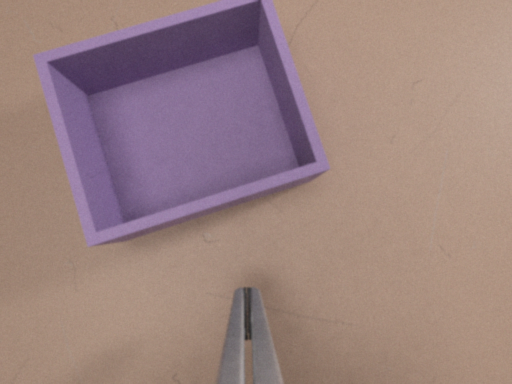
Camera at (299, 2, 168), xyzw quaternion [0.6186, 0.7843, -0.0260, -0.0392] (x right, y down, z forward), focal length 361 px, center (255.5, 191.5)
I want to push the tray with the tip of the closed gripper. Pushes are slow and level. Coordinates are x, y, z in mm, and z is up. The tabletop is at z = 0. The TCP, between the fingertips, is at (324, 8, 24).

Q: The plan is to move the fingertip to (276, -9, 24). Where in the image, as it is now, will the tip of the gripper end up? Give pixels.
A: (233, 162)

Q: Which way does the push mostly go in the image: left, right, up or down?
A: up

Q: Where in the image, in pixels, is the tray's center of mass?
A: (191, 128)

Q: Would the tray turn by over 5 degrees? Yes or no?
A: Yes

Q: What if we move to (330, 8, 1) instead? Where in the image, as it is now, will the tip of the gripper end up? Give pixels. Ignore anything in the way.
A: (243, 293)

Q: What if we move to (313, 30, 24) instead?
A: (306, 276)

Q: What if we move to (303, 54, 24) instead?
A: (371, 265)

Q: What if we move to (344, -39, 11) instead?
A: (125, 306)
